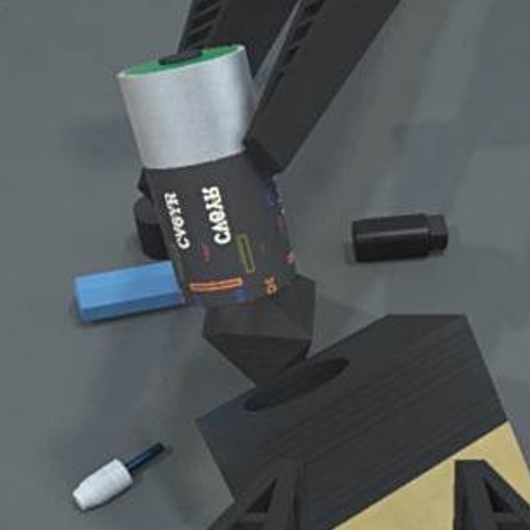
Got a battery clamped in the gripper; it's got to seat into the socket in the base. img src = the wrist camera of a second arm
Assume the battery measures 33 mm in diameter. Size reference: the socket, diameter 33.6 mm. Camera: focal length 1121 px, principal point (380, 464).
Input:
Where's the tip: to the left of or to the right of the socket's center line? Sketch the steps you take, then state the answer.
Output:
Tip at (239, 286), socket at (296, 383)
Gap along the axis ≈ 32.5 mm
Pushed straight in, it lands at (287, 389)
Its miss has a component of 9.8 px to the left
Scale that way ≈ 3.46 px/mm
Offset = 9.8 / 3.46 = 2.8 mm
=> left

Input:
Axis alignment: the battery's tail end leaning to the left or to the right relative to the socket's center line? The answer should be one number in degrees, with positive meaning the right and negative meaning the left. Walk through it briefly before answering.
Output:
Tip at (239, 286)
50 mm back along its center line: (192, 103)
If it were straight, that would be at (159, 113)
The difference has a component of 33.7 px to the right
At about 3.82 px/mm, that's 33.7 / 3.82 = 8.8 mm
Its tail end leans asin(8.8 / 50) = 10° that way, so its tip points to the left
=> 10

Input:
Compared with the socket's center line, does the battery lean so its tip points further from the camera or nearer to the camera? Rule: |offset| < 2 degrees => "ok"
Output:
further

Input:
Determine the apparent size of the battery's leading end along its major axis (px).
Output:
118 px

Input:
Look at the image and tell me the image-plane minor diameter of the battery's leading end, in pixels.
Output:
34 px

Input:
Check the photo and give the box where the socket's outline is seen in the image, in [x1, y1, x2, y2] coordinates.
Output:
[243, 357, 348, 411]

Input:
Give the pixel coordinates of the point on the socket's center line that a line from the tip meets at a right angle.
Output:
(248, 281)
